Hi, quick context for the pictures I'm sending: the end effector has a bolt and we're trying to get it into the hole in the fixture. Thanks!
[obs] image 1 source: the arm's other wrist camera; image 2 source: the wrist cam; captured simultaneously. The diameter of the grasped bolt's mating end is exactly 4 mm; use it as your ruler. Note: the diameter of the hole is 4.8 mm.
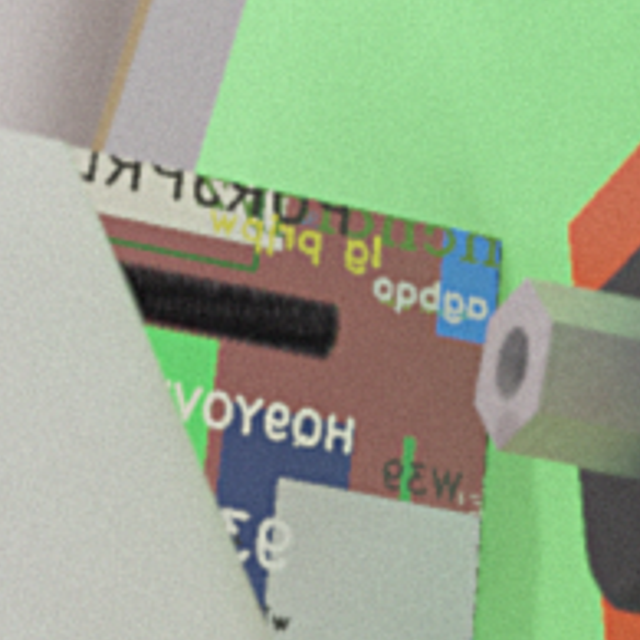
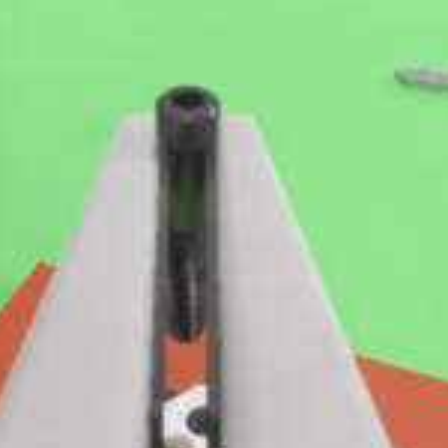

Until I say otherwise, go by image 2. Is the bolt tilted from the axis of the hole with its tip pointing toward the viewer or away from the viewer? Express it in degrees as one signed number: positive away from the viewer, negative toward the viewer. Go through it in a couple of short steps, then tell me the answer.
If it were straight, the bolt would be seen about 47° from end-on
It's seen about 47° from end-on
Its tail end leans 47 - 47 = 0°
So: 0

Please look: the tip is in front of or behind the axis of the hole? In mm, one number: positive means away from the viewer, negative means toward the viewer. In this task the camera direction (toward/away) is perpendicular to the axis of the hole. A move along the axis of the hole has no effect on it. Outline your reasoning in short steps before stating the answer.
Image 2: tip at (186, 331), hole at (206, 421)
Image 1: tip at (330, 332), hole at (512, 363)
Let g be the gap along the axis, d the offset away from image 2's camera, and s the offset to the right in image 2
s ≈ -2.4 mm
In image 2 it looks 9.4 mm out along the axis: 0.68 g + 0.74 d + 0.01 s = 9.4
In image 1 it looks 11.5 mm out along the axis: 0.92 g + 0.32 d - 0.23 s = 11.5
Solving: g = 11.0 mm, d = 2.6 mm
So: 2.6
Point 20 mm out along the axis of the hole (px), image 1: (211, 301)
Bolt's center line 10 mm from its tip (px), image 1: (182, 302)
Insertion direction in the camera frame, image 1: [0.97, 0.20, 0.12]
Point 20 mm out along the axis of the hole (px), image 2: (209, 284)
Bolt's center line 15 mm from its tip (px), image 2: (186, 222)
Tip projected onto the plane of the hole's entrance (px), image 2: (185, 403)
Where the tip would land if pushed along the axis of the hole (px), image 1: (489, 364)

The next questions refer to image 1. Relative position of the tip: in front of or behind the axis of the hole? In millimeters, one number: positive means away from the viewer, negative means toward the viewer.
3.6

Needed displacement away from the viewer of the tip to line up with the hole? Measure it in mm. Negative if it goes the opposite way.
-3.6
